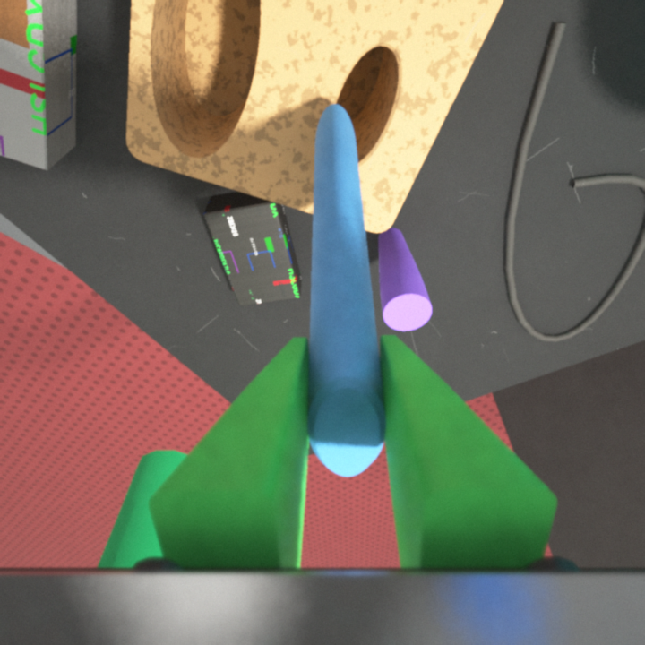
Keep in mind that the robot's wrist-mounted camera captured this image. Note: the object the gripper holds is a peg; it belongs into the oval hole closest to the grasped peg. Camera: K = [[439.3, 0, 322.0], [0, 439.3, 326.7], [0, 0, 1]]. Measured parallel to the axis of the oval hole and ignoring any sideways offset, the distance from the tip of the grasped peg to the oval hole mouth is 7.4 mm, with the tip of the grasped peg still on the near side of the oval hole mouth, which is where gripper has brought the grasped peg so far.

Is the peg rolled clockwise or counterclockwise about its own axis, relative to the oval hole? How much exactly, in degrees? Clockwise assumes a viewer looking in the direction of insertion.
Counterclockwise, 22°
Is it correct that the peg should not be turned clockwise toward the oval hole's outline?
No
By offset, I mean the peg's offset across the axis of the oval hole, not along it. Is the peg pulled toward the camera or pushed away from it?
pushed
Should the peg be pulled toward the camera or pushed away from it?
pulled
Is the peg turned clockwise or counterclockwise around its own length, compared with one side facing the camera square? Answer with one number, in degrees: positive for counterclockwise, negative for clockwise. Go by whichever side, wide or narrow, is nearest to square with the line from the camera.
-1
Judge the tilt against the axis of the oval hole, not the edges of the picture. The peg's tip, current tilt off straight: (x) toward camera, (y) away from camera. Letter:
x
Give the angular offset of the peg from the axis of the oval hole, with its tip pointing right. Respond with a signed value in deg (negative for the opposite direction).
1
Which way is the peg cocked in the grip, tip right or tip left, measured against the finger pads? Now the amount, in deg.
Left, 1°
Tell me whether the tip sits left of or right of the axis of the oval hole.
Left
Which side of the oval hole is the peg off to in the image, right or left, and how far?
Left, 11.1 mm
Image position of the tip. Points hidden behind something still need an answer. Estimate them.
(335, 155)
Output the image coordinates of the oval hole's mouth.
(362, 112)
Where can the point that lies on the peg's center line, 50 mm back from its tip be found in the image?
(339, 246)
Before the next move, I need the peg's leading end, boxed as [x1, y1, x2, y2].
[318, 107, 352, 197]
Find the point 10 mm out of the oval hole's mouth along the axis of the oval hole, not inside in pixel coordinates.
(365, 122)
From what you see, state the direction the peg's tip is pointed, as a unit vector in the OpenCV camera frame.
[0.00, -0.74, 0.67]
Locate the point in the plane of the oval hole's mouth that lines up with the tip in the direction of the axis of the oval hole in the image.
(335, 147)
